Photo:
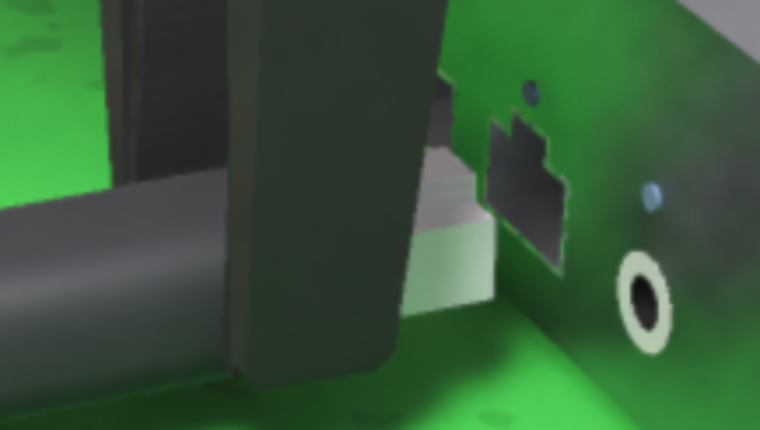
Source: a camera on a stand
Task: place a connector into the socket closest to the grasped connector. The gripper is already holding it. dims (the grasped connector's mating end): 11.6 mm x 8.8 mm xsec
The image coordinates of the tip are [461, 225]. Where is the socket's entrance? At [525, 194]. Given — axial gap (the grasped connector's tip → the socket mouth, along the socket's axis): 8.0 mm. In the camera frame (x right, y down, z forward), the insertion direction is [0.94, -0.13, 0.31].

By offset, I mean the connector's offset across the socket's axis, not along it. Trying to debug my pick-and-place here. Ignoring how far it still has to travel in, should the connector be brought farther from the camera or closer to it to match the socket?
Farther
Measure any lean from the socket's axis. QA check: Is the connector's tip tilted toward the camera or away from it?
The tip is tilted 2° toward the camera.
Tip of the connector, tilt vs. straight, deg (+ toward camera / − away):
2°
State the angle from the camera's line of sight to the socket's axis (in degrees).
64
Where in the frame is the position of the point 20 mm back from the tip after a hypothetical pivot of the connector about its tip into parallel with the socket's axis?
[215, 265]
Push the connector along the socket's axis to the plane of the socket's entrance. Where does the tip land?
[556, 210]
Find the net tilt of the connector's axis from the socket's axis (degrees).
2
